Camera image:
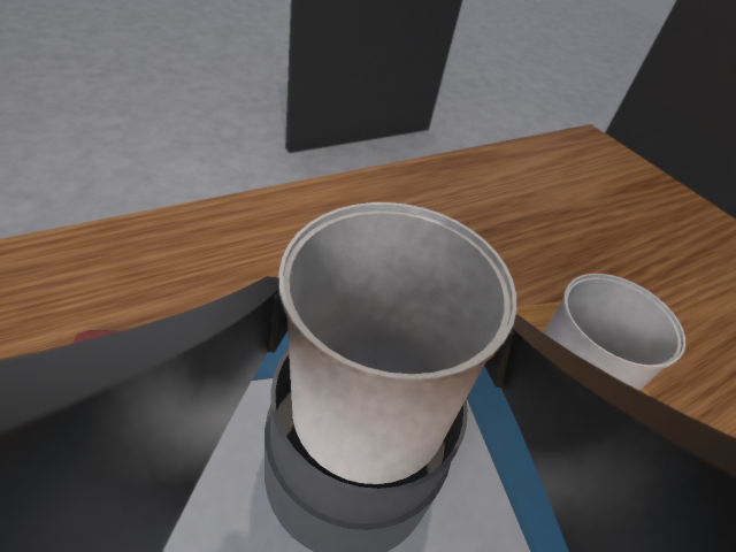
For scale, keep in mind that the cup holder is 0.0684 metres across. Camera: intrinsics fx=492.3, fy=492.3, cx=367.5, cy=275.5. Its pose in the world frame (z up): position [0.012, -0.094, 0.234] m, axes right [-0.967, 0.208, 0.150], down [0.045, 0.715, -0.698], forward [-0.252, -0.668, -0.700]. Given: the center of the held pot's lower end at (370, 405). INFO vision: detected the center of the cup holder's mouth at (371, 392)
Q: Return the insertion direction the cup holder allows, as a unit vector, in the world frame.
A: [0.00, 0.00, -1.00]
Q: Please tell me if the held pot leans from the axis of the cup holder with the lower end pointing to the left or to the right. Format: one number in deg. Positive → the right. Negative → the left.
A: +2
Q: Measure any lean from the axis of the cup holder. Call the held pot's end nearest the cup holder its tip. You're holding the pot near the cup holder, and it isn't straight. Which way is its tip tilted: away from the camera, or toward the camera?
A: away
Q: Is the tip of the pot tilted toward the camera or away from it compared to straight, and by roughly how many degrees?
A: Away from the camera, 2°
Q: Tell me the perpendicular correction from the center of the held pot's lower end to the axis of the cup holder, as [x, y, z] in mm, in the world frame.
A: [-1.7, -5.8, 0.0]
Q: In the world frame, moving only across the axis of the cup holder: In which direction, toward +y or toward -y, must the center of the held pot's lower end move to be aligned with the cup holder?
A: -y
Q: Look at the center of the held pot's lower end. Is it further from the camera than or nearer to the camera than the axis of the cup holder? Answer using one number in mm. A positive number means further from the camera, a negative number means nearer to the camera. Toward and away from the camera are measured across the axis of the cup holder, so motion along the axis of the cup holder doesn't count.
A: -6
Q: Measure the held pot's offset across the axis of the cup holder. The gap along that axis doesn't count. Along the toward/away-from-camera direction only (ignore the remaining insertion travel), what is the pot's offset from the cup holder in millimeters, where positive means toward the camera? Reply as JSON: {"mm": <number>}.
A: {"mm": 6}
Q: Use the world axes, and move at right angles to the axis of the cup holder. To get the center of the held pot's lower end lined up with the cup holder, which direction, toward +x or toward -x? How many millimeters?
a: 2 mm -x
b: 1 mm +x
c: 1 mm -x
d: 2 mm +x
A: a
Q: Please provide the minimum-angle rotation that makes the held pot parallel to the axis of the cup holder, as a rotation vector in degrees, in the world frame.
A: [1, -3, 0]
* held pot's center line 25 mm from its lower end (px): (379, 365)
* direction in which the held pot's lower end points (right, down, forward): [-0.11, 0.69, 0.72]
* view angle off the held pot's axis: 30°
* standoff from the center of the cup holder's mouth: 1 mm
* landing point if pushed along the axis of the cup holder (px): (370, 407)
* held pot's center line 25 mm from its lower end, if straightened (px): (382, 364)
